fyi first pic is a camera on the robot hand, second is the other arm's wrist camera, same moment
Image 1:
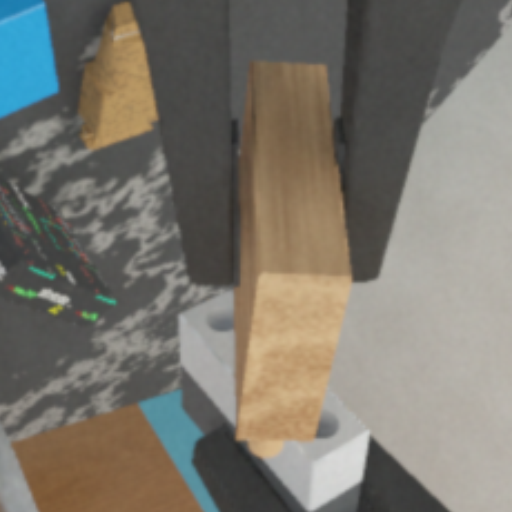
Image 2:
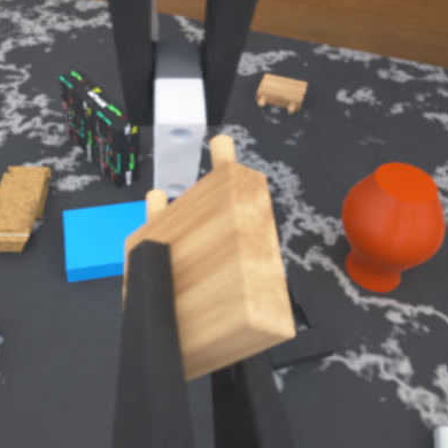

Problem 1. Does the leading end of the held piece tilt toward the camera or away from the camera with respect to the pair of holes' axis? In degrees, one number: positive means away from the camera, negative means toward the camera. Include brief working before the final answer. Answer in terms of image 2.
If it were straight, the held piece would be seen about 61° from end-on
It's seen about 55° from end-on
Its rear end leans 61 - 55 = 6° toward the camera, so its leading end points away from the camera
Answer: 6
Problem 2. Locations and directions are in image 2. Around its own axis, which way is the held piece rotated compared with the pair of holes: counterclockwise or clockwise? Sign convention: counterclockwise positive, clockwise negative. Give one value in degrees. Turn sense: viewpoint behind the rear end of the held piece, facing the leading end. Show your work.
Across its leading end, its midline runs from [178, 165] to [195, 171]
Matched to the pair of holes, that would run from [176, 168] to [197, 168]
So it's rolled about 34° clockwise
Answer: -34
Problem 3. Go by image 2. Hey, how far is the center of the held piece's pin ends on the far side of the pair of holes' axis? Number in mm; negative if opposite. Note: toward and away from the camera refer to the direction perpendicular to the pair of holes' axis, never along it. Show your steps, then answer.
Image 2: leading end at [187, 168], pair of holes at [177, 164]
Image 1: leading end at [262, 371], pair of holes at [269, 369]
Let g be the gap along the axis, d the offset away from image 2's camera, and s the offset to the right in image 2
s ≈ 2.2 mm
In image 2 it looks 1.1 mm out along the axis: 0.87 g + 0.5 d - 0.01 s = 1.1
In image 1 it looks -1.0 mm across the axis (right is positive): -0.68 d - 0.73 s = -1.0
Solving: g = 1.8 mm, d = -0.9 mm
Answer: -0.9
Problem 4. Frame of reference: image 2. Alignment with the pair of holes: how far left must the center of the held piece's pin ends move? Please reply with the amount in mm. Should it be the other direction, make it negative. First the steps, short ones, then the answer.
Leading end at [187, 168], pair of holes at [177, 164]
Gap along the axis ≈ 1.8 mm
Pushed straight in, it lands at [186, 162]
Its miss has a component of 9.3 px right
Scale that way ≈ 4.17 px/mm
Offset = 9.3 / 4.17 = 2.2 mm
Answer: 2.2
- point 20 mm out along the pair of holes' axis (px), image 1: [274, 274]
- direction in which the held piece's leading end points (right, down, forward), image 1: [-0.10, 0.68, 0.73]
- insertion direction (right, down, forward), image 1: [-0.03, 0.74, 0.67]
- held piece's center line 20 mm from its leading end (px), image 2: [192, 246]
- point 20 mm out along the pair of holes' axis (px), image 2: [180, 244]
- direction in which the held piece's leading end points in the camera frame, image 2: [-0.02, -0.74, 0.68]
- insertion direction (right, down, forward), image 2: [-0.02, -0.80, 0.59]
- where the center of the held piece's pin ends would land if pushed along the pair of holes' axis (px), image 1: [262, 379]
